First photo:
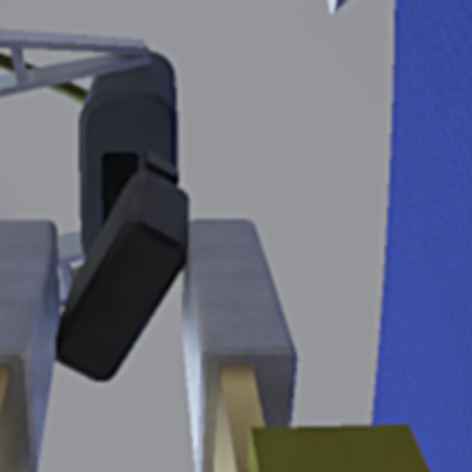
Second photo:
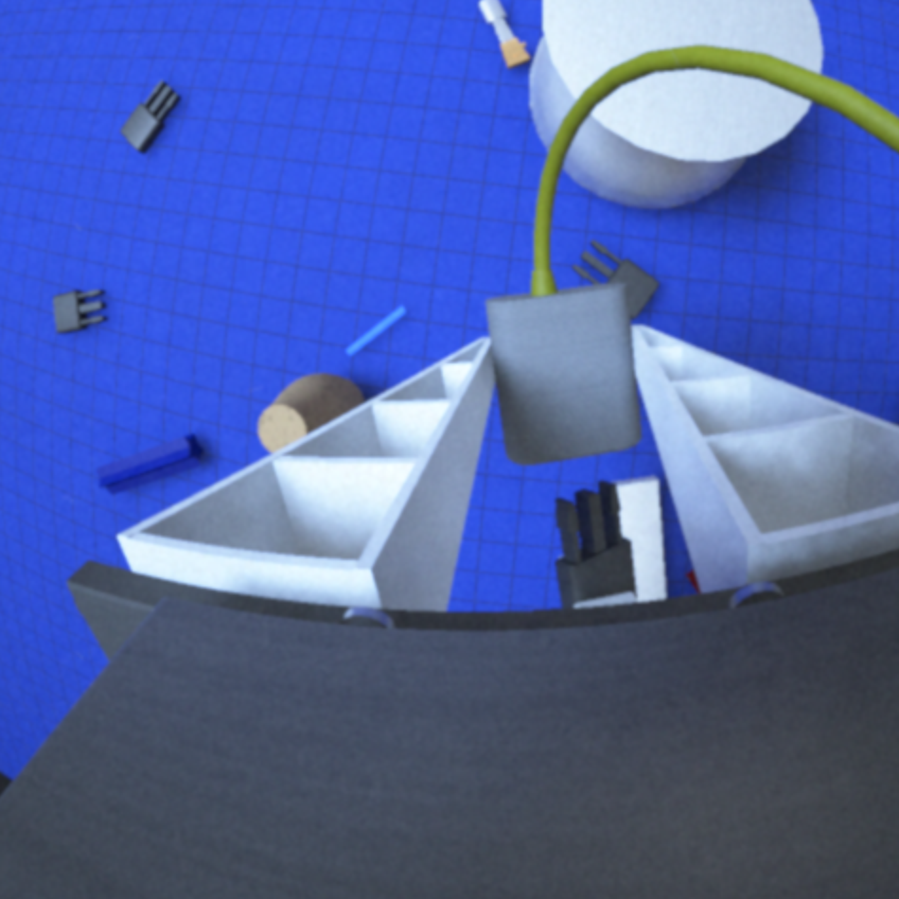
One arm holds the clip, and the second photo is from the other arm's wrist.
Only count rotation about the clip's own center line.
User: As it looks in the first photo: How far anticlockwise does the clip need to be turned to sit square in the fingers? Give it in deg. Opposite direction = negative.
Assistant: +29
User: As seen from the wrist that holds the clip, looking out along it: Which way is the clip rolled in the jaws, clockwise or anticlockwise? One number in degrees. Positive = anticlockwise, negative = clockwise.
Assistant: -29
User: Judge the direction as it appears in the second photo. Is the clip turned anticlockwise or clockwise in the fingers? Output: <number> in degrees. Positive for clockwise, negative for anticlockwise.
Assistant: -29
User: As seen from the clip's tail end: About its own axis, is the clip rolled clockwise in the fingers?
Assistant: yes
